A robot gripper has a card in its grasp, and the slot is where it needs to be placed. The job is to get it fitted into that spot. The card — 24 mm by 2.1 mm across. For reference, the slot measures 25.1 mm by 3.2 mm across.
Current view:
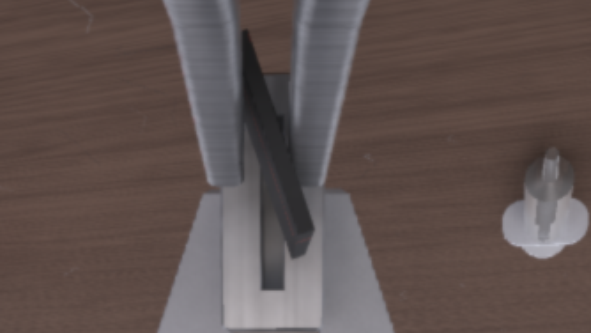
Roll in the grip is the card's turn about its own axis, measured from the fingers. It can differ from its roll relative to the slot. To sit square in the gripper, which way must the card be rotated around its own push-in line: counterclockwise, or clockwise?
It must be rotated clockwise, by 19.3 degrees.
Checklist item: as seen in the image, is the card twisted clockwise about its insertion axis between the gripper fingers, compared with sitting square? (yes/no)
No
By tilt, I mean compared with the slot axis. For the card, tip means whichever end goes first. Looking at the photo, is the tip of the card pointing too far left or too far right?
It's pointing too far left.
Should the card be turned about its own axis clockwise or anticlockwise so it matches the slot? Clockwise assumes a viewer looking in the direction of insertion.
Clockwise
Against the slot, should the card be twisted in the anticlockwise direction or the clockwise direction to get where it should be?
clockwise
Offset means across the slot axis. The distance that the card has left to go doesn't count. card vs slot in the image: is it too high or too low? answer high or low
high
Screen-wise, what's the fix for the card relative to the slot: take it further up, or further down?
Take it further down on the screen.
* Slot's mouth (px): (272, 203)
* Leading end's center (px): (271, 179)
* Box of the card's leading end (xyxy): [238, 97, 304, 259]
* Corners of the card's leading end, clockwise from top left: (238, 102), (251, 97), (304, 255), (291, 259)
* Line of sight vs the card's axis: 9.4 deg
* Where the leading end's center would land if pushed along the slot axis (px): (271, 179)
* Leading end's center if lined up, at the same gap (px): (272, 203)
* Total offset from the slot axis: 3 mm
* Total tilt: 1.5 deg
